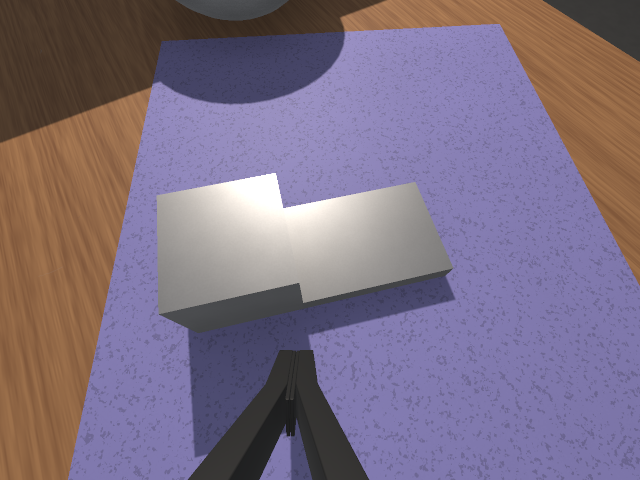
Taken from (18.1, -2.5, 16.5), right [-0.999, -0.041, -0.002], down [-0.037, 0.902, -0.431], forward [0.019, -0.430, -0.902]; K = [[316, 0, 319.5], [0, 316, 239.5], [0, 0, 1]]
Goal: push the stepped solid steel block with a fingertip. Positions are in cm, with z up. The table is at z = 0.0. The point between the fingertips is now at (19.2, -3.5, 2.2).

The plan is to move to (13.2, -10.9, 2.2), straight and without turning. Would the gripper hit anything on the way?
No.

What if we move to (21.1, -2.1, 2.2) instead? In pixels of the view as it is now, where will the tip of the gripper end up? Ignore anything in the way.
(247, 400)
